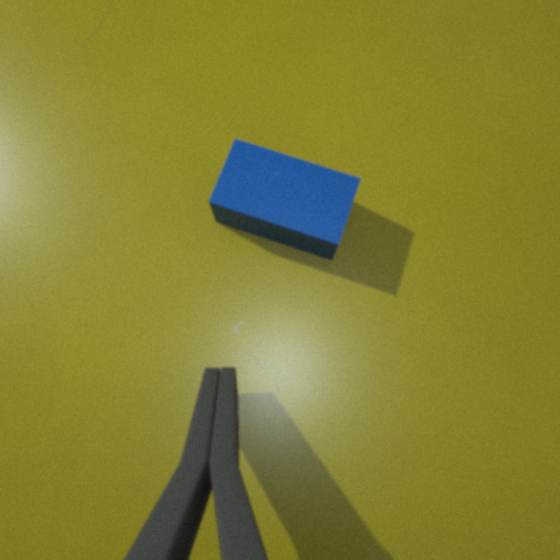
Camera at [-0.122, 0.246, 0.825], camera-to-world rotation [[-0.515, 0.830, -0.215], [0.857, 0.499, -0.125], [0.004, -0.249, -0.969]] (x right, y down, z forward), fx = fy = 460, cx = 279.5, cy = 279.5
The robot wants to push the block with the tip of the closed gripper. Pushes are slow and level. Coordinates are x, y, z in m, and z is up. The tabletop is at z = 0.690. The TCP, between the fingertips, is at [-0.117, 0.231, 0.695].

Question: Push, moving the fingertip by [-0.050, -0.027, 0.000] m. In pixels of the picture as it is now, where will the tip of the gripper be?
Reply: [235, 193]

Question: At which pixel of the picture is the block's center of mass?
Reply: [284, 201]

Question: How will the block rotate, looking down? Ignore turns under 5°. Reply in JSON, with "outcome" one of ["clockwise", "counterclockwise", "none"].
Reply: {"outcome": "clockwise"}

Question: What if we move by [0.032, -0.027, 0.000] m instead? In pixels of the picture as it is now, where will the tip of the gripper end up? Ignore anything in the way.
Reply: [71, 435]
